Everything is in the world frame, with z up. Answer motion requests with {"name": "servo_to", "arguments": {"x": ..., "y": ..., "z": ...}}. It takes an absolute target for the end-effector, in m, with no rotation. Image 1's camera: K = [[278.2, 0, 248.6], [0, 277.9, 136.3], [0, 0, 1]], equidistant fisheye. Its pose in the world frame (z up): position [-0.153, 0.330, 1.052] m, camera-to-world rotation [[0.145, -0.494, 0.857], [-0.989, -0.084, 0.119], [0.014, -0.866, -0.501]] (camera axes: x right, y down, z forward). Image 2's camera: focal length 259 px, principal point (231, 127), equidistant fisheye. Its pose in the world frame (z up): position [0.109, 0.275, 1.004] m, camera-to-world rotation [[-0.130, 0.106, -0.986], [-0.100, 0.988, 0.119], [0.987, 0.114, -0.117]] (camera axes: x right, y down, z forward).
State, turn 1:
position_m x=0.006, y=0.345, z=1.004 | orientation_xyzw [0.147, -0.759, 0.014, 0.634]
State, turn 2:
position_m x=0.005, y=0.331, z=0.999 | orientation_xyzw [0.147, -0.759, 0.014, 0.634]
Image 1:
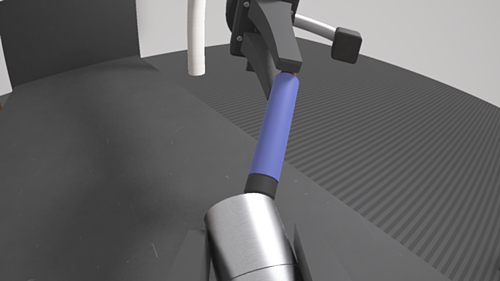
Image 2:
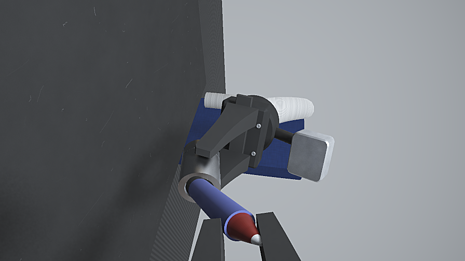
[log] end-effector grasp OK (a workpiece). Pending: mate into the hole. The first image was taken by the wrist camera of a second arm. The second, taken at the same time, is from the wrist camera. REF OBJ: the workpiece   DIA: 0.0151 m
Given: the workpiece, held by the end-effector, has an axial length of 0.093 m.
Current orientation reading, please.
[0.147, -0.759, 0.014, 0.634]
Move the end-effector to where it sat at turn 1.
{"name": "servo_to", "arguments": {"x": 0.006, "y": 0.345, "z": 1.004}}
